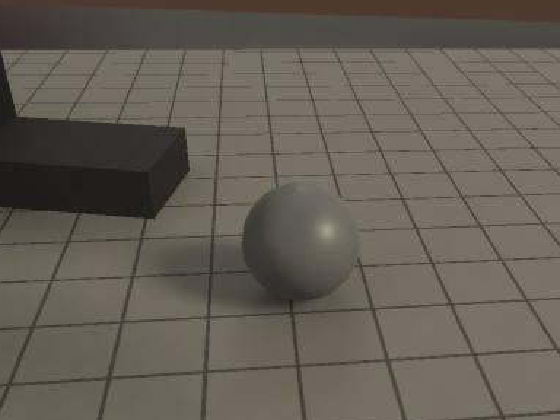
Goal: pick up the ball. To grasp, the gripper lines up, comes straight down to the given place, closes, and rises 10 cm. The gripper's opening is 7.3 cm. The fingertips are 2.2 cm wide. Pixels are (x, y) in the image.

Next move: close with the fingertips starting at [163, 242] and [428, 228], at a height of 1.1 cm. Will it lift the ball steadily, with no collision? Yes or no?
Yes
